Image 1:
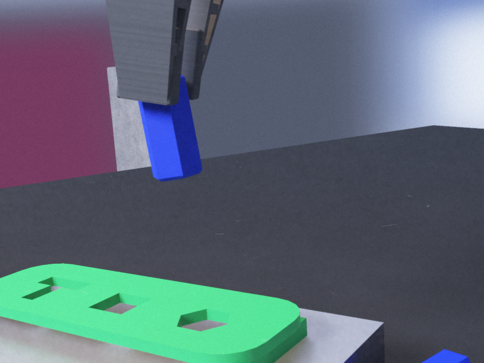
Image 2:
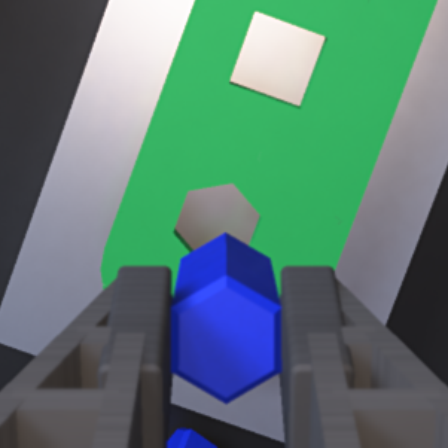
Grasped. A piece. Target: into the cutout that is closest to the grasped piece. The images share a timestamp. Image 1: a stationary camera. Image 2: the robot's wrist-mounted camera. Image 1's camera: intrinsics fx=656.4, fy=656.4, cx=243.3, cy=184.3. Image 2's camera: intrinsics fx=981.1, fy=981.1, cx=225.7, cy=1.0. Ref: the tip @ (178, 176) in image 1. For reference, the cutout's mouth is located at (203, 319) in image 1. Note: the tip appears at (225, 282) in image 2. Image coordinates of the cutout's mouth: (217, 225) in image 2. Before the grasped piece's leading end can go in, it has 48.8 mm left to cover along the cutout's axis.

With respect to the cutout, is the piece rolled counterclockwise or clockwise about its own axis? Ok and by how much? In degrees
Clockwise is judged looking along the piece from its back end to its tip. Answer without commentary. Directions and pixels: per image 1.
Counterclockwise, 20 degrees
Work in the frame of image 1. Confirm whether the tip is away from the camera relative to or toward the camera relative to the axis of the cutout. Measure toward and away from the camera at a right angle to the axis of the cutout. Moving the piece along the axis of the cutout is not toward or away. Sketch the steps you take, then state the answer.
Image 1: tip at (178, 176), cutout at (203, 319)
Image 2: tip at (225, 282), cutout at (217, 225)
Let g be the gap along the axis, d the offset away from image 1's camera, and s the offset to the right in image 1
s ≈ -4.5 mm
In image 1 it looks 46.5 mm out along the axis: 0.93 g + 0.38 d = 46.5
In image 2 it looks 1.6 mm across the axis (right is positive): 0.94 d + 0.34 s = 1.6
Solving: g = 48.6 mm, d = 3.3 mm
Answer: Away
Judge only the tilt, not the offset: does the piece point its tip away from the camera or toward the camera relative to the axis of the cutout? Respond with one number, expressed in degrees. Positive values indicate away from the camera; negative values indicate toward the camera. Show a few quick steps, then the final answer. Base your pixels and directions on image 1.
If it were straight, the piece would be seen about 80° from end-on
It's seen about 83° from end-on
Its back end leans 83 - 80 = 3° away from the camera, so its tip points toward the camera
Answer: -3
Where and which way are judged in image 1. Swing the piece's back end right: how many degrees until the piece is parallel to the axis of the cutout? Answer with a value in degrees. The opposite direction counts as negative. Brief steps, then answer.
Tip at (178, 176)
20 mm back along its center line: (166, 116)
If it were straight, that would be at (173, 115)
The difference has a component of 6.9 px left
At about 3.12 px/mm, that's 6.9 / 3.12 = 2.2 mm
Its back end leans asin(2.2 / 20) = 6° that way, so its tip points right
Answer: +6
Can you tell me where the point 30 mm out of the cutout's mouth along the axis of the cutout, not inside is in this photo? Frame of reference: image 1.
(196, 233)
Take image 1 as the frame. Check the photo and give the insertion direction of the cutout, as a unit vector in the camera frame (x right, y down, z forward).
[0.06, 0.98, 0.19]
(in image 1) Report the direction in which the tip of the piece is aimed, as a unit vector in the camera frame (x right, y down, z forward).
[0.18, 0.97, 0.16]
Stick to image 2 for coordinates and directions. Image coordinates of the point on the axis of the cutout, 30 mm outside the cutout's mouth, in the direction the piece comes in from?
(216, 274)
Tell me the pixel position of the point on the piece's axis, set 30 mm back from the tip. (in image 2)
(226, 337)
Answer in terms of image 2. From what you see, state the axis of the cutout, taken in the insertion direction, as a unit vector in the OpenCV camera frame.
[0.00, -0.08, 1.00]
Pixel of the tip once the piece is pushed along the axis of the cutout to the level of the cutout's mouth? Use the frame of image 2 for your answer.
(225, 200)
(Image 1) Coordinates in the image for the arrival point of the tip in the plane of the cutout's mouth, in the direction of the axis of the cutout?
(190, 317)
